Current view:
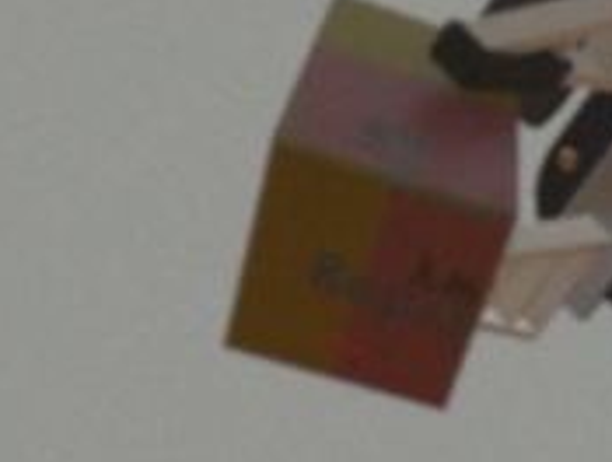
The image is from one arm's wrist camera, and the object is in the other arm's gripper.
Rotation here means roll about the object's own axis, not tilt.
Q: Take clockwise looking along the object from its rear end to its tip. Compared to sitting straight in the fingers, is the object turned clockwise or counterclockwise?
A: clockwise
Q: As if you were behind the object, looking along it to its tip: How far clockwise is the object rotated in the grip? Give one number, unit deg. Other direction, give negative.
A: 14
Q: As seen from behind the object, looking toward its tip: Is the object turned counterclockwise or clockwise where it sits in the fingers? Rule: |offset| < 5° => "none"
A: clockwise
